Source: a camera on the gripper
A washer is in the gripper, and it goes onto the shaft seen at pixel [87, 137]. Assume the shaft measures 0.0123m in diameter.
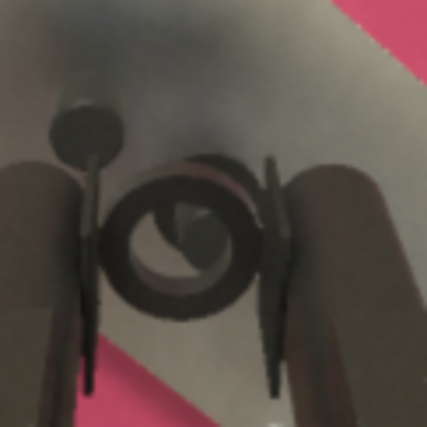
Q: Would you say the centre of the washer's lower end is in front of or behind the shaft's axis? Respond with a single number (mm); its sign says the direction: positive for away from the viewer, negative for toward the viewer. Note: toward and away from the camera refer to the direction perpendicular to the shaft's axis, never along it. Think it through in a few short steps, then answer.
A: Leading end at (179, 233), shaft at (87, 137)
Gap along the axis ≈ 36.2 mm
Pushed straight on, it lands at (165, 138)
Its miss has a component of 4.4 px away from the viewer
Scale that way ≈ 5.85 px/mm
Offset = 4.4 / 5.85 = 0.8 mm
So: +0.8
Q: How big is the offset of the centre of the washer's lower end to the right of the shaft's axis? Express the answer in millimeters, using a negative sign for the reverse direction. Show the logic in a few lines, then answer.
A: Leading end at (179, 233), shaft at (87, 137)
Gap along the axis ≈ 36.2 mm
Pushed straight on, it lands at (165, 138)
Its miss has a component of 78.2 px to the right
Scale that way ≈ 6.16 px/mm
Offset = 78.2 / 6.16 = 12.7 mm
So: +12.7
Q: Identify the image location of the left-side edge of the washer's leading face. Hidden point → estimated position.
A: (100, 235)
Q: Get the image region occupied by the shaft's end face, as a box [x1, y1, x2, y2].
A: [53, 105, 120, 168]
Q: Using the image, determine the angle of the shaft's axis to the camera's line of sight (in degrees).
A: 19
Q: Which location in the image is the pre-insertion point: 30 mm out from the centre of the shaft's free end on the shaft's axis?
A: (81, 212)
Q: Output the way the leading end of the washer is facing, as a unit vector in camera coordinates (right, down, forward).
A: [0.00, -0.29, 0.96]
